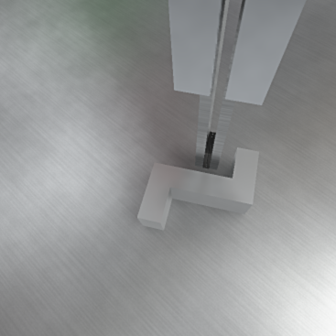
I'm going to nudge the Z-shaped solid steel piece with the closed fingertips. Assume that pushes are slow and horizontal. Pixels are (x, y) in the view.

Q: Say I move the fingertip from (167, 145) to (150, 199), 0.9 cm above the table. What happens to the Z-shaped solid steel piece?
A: It slides, and turns counterclockwise by about 35° (seen from above).
